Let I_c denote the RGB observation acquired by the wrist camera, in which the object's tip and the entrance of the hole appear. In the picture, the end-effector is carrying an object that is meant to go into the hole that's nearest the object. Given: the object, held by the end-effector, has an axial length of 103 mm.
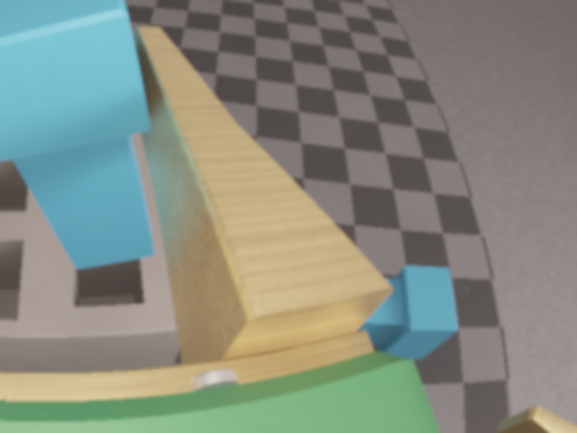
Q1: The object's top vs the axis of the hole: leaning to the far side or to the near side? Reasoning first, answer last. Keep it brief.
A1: Tip at (112, 230)
50 mm back along its center line: (80, 145)
If it were straight, that would be at (110, 128)
The difference has a component of 13.5 px to the near side
At about 2.52 px/mm, that's 13.5 / 2.52 = 5.4 mm
Its top leans asin(5.4 / 50) = 6° that way, so its tip points to the far side
Answer: Near side

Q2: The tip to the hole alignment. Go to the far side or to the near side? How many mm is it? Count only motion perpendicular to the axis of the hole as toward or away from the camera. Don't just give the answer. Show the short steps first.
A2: Tip at (112, 230), hole at (107, 275)
Gap along the axis ≈ 43.5 mm
Pushed straight in, it lands at (111, 286)
Its miss has a component of 10.5 px to the near side
Scale that way ≈ 1.99 px/mm
Offset = 10.5 / 1.99 = 5.3 mm
Answer: Far side, 5.3 mm

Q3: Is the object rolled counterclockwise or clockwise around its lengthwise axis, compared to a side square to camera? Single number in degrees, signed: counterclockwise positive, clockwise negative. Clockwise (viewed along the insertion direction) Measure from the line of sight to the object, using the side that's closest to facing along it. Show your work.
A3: Across its tip, its midline runs from (78, 236) to (146, 223)
Square to the camera, that would run from (79, 242) to (144, 217)
So it's rolled about 12° clockwise
Answer: -12

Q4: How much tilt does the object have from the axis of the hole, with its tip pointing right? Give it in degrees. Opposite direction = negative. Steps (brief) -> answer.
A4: Tip at (112, 230)
50 mm back along its center line: (80, 145)
If it were straight, that would be at (110, 128)
The difference has a component of 30.7 px left
At about 3.62 px/mm, that's 30.7 / 3.62 = 8.5 mm
Its top leans asin(8.5 / 50) = 10° that way, so its tip points right
Answer: 10

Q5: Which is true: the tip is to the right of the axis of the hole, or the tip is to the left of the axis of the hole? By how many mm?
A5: Right, 1.8 mm

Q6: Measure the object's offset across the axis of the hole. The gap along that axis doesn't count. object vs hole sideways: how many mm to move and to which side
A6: 1.8 mm, left

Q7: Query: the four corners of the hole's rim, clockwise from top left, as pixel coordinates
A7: (73, 249), (138, 245), (144, 303), (73, 307)

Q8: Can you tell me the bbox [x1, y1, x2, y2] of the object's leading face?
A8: [76, 194, 151, 266]

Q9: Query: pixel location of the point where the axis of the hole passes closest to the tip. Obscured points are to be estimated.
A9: (106, 218)
